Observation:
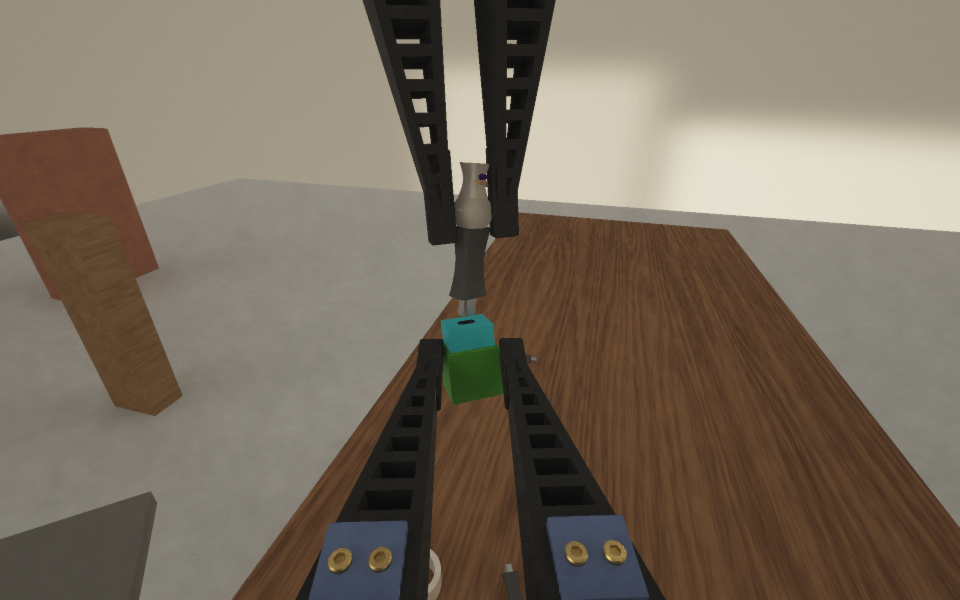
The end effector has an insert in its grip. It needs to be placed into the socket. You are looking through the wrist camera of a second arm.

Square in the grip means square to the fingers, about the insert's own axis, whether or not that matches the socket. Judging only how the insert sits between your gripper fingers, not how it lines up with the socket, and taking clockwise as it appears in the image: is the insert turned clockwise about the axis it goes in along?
No

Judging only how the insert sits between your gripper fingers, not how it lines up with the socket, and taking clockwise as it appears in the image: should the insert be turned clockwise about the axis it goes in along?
Yes

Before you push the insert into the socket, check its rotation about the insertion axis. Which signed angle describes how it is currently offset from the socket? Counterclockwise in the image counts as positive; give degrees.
+27°

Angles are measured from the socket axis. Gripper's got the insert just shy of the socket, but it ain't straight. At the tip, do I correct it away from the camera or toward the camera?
Toward

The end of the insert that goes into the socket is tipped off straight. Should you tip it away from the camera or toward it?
toward

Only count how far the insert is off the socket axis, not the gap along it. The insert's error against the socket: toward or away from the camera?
Toward

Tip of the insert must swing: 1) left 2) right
2
